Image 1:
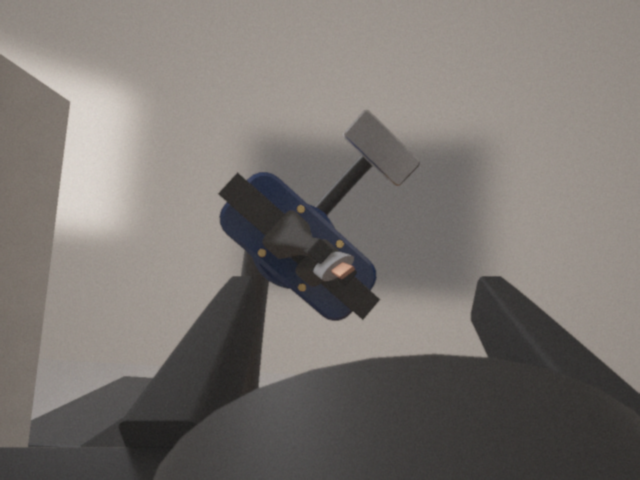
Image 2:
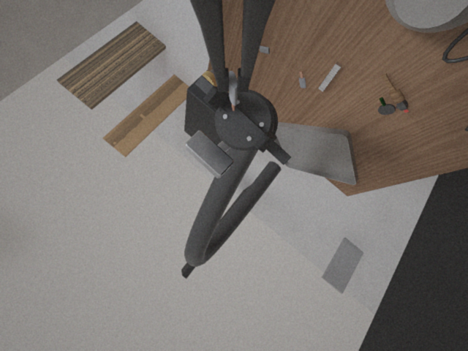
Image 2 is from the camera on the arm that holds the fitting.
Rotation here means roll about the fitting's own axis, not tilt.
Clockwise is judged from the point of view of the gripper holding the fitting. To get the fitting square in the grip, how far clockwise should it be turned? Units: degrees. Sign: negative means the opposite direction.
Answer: 13
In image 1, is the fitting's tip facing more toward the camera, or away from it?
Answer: Toward
